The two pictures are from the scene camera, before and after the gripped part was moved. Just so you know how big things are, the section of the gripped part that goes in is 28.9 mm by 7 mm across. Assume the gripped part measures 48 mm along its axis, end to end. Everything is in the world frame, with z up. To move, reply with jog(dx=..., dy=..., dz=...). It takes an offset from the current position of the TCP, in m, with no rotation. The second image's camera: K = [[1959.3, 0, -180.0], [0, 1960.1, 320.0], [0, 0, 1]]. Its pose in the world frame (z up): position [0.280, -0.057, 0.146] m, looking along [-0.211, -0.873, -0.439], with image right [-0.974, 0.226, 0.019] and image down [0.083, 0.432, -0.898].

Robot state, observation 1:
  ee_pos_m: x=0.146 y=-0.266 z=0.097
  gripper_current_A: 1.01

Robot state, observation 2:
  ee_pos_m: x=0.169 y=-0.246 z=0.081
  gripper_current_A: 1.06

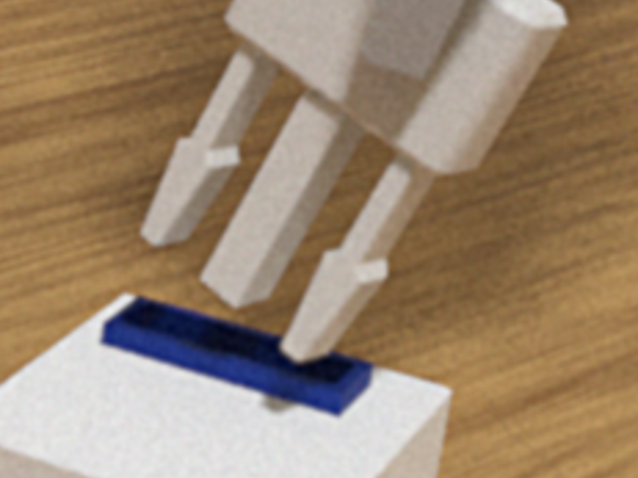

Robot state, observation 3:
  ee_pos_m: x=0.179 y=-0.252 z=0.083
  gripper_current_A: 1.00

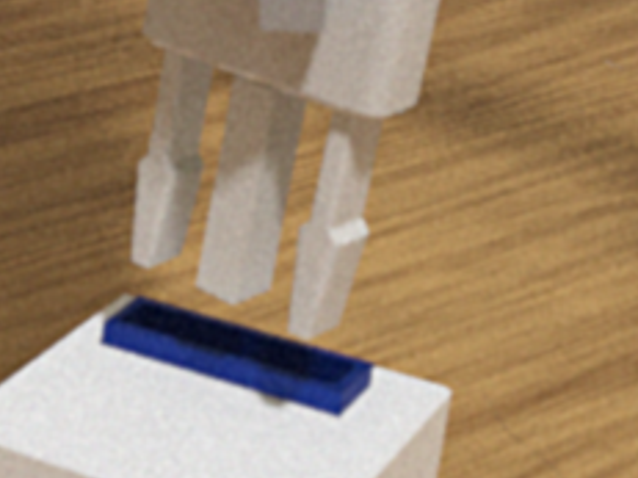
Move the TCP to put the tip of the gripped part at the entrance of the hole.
jog(dx=-0.004, dy=-0.006, dz=-0.010)
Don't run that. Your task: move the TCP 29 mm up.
jog(dx=0.000, dy=0.000, dz=0.029)
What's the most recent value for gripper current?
1.00 A
